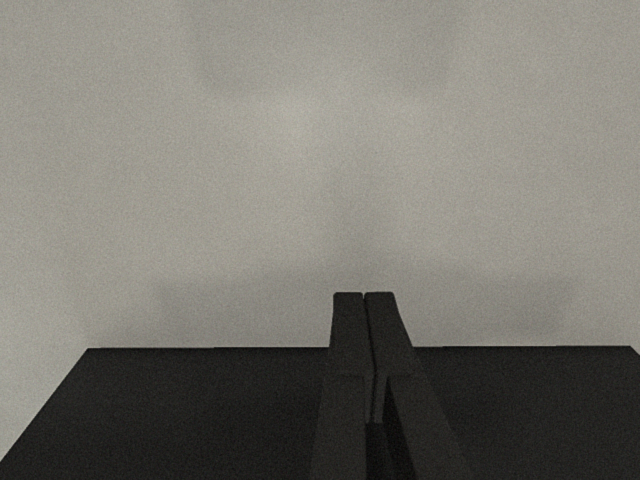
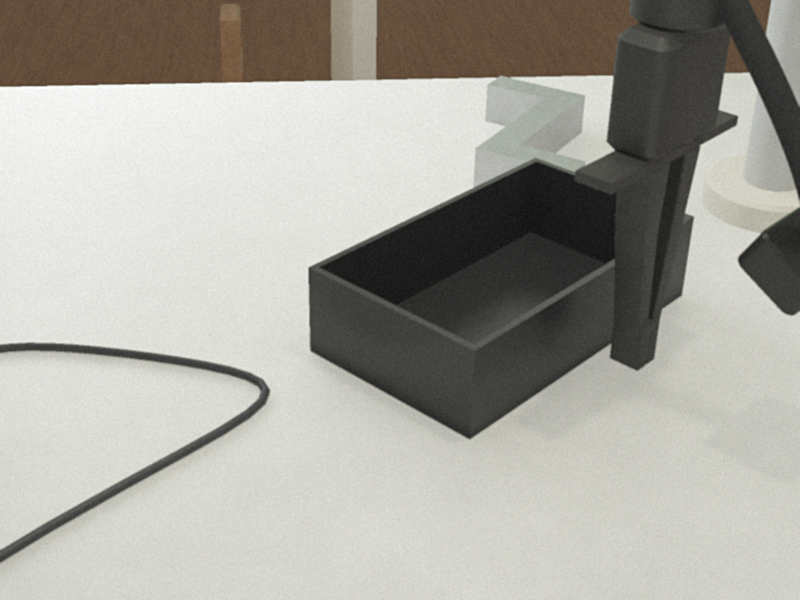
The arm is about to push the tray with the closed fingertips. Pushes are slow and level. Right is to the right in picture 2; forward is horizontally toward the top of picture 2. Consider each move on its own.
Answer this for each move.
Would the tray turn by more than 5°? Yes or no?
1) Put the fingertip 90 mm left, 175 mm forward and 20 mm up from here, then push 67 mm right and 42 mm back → Yes
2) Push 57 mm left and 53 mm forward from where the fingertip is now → No
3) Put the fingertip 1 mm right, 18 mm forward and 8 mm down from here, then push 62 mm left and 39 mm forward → No
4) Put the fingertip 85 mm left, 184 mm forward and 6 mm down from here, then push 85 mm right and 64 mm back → Yes
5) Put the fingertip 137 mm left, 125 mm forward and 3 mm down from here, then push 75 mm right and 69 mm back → No
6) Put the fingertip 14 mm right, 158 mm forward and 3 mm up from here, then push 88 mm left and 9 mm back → Yes
